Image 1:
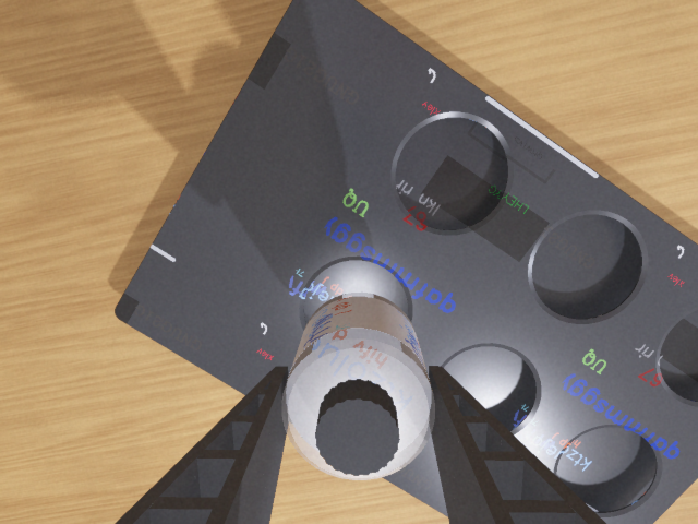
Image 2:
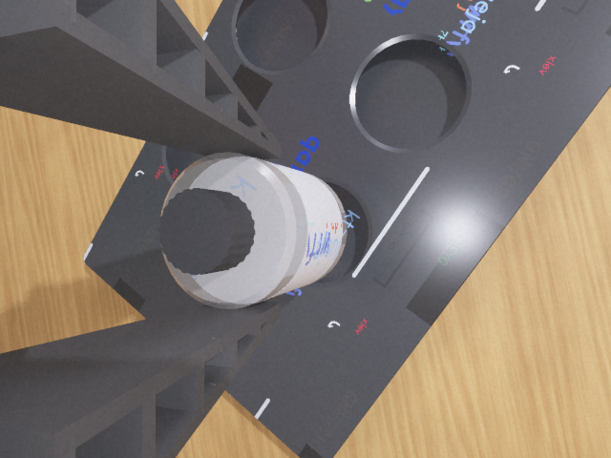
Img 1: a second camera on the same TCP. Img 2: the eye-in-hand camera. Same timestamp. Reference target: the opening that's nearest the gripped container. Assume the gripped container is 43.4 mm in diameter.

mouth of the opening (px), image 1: (355, 311)
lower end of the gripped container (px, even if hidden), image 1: (359, 346)
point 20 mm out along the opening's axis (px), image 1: (355, 327)
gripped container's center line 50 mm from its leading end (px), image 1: (357, 410)
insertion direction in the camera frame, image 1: [0.03, -0.24, 0.97]
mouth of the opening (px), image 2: (317, 232)
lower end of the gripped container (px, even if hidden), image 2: (293, 229)
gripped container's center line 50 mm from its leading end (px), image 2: (225, 230)
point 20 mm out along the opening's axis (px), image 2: (303, 232)
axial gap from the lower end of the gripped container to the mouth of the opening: 35.6 mm
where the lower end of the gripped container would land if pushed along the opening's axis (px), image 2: (320, 229)
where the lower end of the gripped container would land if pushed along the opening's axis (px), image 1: (358, 314)
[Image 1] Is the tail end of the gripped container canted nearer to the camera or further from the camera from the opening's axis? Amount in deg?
nearer, 2°
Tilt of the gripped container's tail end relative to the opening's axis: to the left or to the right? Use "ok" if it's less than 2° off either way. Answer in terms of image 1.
ok
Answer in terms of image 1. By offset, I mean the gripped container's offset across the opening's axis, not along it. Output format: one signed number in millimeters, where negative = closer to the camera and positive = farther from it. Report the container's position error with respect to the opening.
1.4
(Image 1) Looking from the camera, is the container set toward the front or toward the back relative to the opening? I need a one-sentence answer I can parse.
It is set toward the back.
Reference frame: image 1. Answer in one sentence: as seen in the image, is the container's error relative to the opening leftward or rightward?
Its error is rightward.
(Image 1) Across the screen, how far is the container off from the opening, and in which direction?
1.4 mm to the right
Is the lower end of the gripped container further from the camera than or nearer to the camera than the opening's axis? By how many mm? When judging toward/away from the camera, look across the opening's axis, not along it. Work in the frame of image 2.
nearer, 1.4 mm
